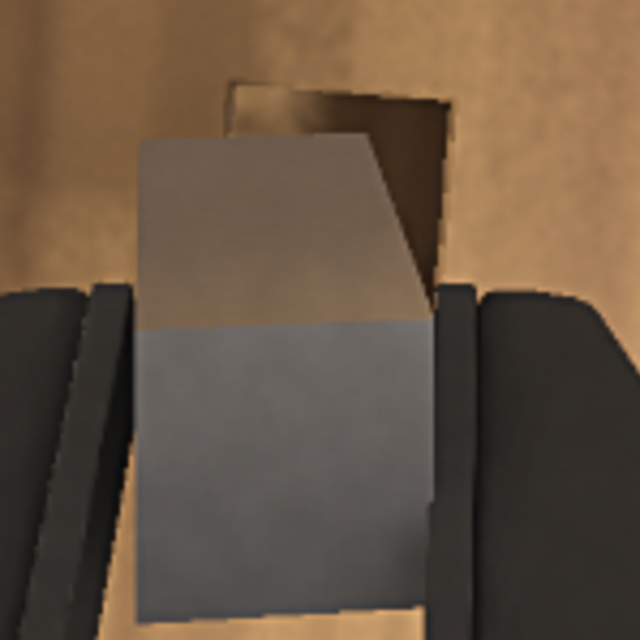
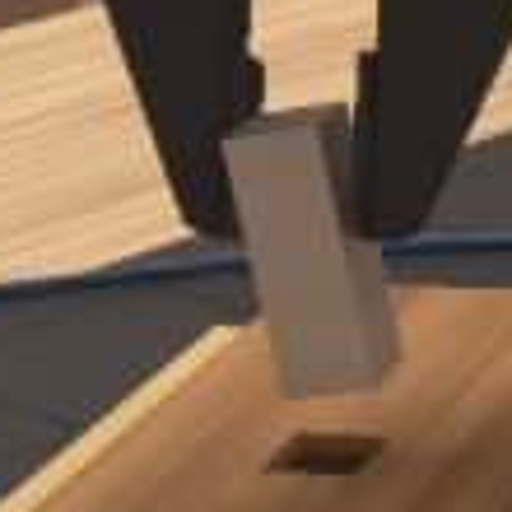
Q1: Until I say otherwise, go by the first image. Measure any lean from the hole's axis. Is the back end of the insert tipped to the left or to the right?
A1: right

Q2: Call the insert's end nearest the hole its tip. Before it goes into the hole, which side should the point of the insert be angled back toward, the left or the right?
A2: It should be angled back toward the right.

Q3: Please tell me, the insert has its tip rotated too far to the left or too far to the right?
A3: Too far to the left.

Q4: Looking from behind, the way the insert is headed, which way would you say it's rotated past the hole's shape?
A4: Counterclockwise.

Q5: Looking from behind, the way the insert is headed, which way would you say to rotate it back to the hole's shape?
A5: Clockwise.

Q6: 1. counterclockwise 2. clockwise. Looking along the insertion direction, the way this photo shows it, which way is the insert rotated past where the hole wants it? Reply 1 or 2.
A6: 1

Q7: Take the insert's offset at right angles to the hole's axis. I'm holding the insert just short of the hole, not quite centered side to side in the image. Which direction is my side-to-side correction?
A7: Rightward.

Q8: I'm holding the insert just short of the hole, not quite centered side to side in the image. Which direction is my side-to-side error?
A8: Leftward.
